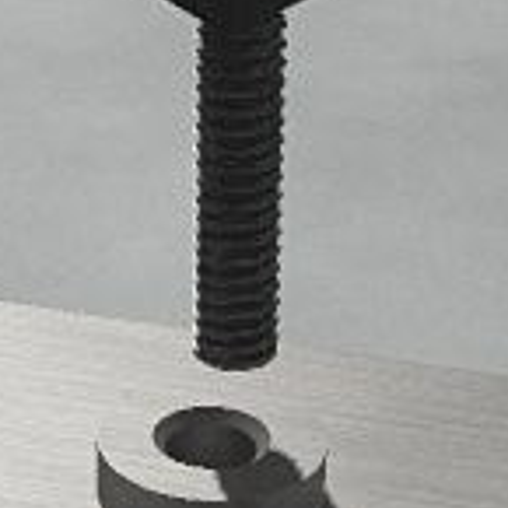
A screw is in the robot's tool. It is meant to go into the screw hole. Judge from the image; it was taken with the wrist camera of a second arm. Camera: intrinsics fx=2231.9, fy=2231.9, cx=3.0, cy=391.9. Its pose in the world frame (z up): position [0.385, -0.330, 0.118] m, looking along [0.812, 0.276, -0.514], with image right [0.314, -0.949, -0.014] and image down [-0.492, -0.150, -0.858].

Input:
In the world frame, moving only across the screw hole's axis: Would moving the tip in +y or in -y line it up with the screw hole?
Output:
+y
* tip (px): (235, 353)
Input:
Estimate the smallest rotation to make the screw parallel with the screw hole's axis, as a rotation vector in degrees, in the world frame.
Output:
[2, -1, 0]
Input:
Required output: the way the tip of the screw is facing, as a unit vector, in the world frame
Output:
[-0.02, -0.03, -1.00]
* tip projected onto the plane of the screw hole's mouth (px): (231, 422)
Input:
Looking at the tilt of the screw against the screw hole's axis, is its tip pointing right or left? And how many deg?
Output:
right, 1 degree
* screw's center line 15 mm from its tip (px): (238, 150)
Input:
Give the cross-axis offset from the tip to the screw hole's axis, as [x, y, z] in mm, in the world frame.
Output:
[-2.3, 0.9, 0.0]
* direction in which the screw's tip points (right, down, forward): [0.04, 0.87, 0.49]
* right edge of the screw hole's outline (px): (258, 439)
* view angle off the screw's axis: 62 degrees
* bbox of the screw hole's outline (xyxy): [165, 412, 257, 461]
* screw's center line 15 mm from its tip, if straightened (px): (244, 153)
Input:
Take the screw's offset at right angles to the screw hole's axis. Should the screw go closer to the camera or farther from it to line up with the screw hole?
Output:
Closer
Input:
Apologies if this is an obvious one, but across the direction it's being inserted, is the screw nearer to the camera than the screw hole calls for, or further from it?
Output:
further
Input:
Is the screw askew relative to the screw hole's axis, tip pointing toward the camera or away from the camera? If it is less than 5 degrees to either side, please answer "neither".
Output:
neither
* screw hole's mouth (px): (211, 436)
